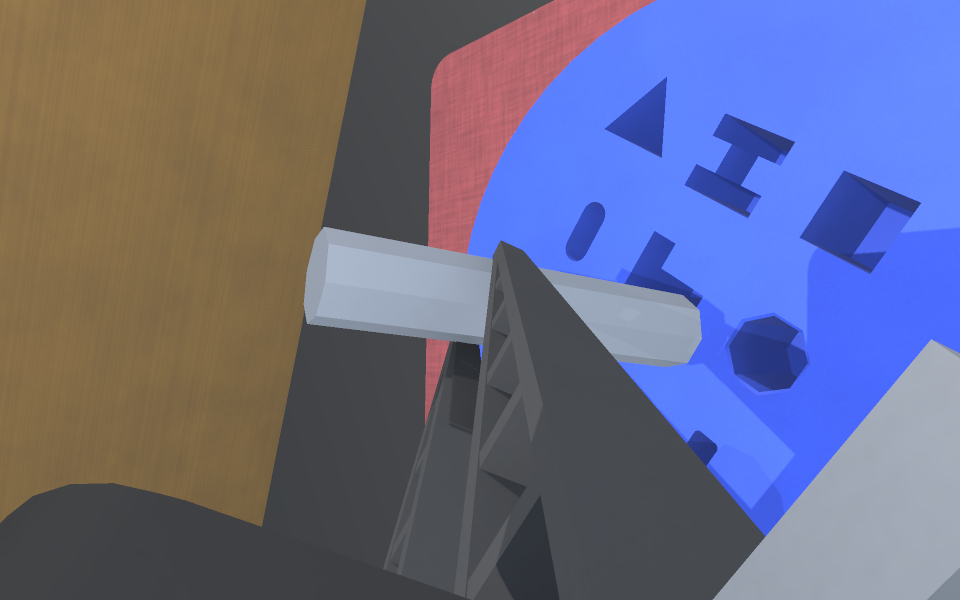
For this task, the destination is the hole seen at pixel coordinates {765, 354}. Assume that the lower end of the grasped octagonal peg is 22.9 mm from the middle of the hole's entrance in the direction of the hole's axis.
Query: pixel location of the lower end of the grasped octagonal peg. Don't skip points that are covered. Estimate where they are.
[674, 331]

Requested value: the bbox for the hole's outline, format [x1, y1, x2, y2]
[728, 316, 805, 391]

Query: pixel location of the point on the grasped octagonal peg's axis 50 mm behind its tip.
[505, 305]

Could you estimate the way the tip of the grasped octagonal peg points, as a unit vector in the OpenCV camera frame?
[0.89, 0.14, 0.44]

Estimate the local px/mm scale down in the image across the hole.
3.8

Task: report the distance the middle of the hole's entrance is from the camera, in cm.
18.3 cm

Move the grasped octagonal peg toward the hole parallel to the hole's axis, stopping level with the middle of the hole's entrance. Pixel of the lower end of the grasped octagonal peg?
[715, 334]

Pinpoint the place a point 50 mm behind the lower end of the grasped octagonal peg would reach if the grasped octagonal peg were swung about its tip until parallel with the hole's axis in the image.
[550, 321]

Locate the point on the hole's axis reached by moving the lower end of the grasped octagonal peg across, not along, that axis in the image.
[727, 352]

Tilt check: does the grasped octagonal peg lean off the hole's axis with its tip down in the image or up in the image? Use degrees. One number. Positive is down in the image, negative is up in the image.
4

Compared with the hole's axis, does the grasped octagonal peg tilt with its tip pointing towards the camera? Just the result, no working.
yes

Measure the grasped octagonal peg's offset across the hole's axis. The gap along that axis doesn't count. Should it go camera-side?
Yes.

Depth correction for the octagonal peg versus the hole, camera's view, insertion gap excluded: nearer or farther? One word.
nearer
